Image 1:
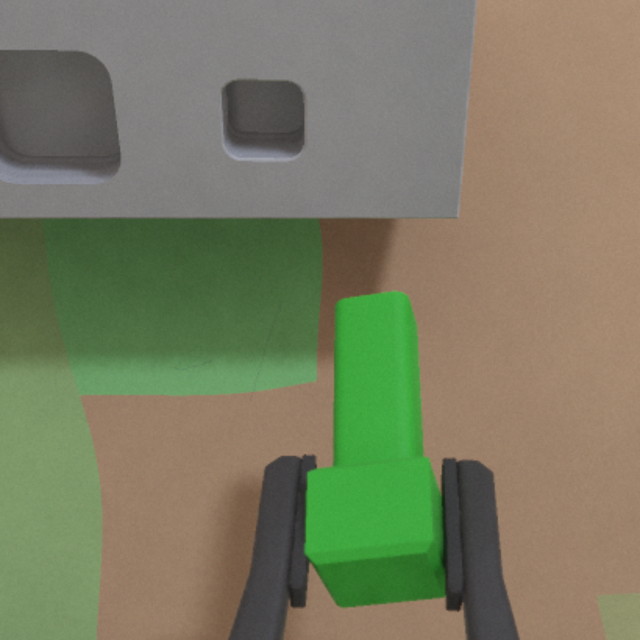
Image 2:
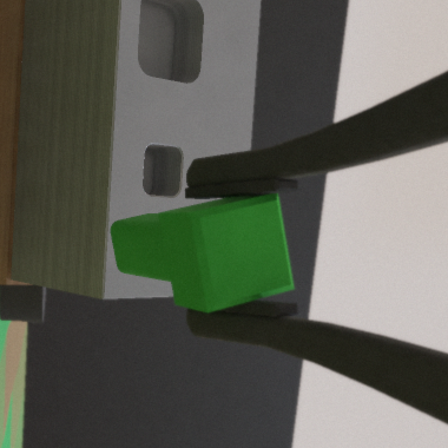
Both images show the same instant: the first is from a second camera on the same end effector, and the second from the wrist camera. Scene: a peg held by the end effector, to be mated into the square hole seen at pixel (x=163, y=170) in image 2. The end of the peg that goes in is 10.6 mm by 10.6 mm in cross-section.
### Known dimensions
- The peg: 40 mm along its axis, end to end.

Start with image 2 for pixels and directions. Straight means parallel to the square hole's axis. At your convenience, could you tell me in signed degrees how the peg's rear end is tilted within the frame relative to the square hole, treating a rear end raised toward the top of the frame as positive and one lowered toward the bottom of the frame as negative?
+2°
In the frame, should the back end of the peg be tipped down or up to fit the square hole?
down
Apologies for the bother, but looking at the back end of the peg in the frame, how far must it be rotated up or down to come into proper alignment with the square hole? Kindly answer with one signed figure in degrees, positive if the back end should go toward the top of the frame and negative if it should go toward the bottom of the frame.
-2°
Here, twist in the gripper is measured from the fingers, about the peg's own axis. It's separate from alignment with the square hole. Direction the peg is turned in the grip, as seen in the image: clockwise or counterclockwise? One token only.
counterclockwise
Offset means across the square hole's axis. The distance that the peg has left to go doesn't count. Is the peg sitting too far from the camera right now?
No
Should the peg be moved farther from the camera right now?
Yes
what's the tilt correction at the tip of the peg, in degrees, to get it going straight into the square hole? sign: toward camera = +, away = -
+18°
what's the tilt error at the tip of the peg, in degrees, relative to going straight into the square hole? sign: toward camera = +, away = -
-18°
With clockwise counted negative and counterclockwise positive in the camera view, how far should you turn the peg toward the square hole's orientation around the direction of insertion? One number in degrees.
-14°
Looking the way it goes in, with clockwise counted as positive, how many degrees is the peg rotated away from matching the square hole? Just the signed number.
-14
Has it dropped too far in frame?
Yes
